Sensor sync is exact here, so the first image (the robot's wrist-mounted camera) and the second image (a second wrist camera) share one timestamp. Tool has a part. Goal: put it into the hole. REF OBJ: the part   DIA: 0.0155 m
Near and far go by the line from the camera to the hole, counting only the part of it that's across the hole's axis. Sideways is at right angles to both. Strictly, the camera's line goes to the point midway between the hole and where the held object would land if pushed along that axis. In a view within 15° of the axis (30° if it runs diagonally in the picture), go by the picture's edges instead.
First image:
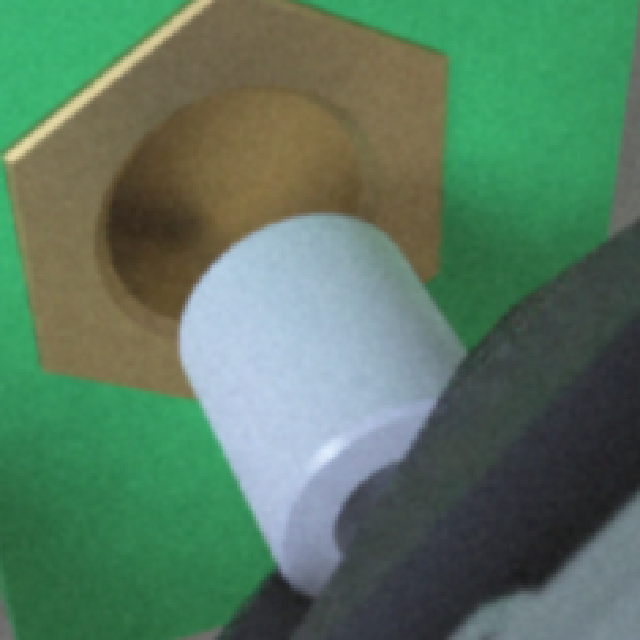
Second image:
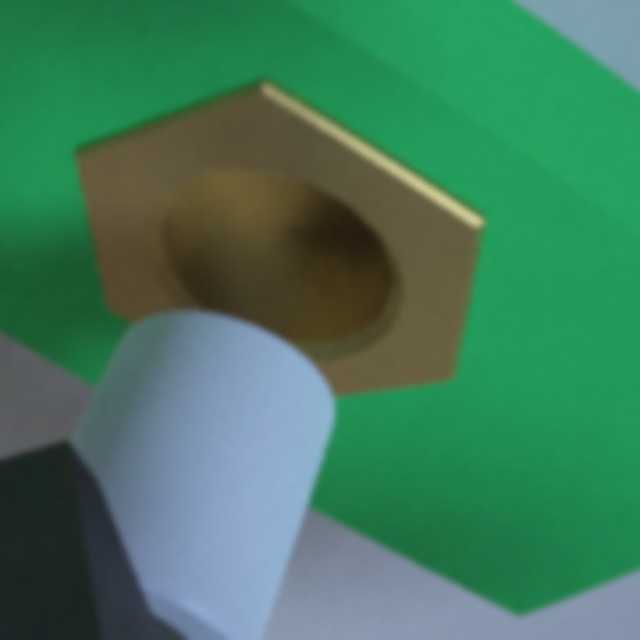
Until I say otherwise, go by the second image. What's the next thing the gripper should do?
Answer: It's lined up and straight, so push it straight in.
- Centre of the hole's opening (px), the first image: [241, 223]
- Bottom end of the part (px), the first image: [296, 320]
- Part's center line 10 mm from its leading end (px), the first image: [353, 420]
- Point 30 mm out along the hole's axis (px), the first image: [409, 521]
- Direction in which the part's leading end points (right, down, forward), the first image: [-0.33, -0.70, 0.63]
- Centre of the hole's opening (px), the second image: [270, 273]
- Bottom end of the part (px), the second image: [224, 389]
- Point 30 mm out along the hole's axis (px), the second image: [118, 637]
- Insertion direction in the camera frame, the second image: [0.38, -0.67, 0.64]
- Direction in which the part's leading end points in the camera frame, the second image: [0.38, -0.67, 0.64]
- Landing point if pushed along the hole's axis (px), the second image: [270, 273]
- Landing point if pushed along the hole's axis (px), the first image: [241, 223]
